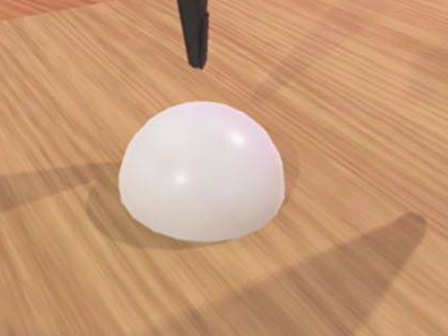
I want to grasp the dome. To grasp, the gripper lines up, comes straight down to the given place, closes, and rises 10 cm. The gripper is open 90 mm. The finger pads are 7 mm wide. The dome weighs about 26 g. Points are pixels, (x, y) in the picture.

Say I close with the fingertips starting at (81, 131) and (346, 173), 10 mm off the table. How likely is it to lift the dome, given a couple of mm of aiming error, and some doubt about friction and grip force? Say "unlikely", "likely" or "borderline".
borderline
